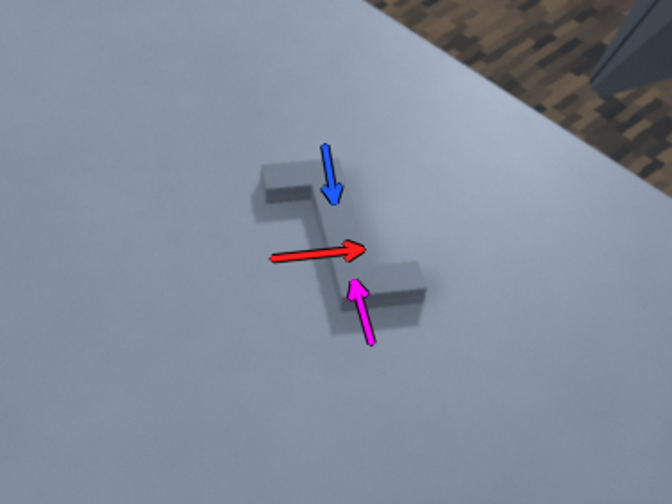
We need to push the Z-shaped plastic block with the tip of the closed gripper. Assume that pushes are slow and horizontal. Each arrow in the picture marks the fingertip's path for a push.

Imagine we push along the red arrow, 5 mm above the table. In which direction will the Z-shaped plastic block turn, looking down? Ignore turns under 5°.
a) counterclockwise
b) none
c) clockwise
a

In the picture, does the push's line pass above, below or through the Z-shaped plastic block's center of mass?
Below it
